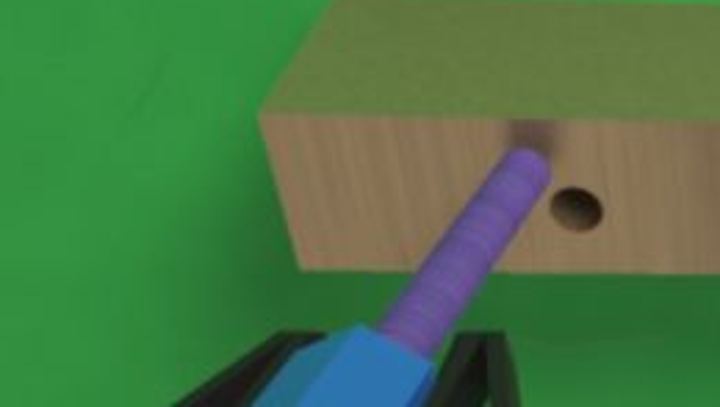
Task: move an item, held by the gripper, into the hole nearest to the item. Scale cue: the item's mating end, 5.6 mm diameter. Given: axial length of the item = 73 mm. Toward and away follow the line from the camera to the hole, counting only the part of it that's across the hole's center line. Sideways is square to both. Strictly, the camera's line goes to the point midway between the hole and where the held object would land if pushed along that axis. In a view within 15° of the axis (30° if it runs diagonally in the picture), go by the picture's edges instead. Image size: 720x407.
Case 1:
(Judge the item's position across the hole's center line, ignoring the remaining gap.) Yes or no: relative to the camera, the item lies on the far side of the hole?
No
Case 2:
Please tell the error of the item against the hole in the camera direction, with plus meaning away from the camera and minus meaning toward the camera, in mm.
-4 mm
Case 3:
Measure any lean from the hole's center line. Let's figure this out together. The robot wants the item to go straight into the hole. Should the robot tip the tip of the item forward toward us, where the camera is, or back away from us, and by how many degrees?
Forward toward us, 2 degrees.
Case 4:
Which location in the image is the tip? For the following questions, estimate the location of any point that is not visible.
(526, 169)
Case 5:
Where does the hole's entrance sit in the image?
(576, 209)
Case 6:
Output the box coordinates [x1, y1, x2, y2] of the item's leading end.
[500, 146, 551, 192]
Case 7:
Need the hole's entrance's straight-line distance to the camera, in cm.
19.1 cm
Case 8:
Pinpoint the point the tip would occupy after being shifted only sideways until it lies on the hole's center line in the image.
(573, 219)
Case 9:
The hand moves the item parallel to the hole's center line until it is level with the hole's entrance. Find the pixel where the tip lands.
(529, 160)
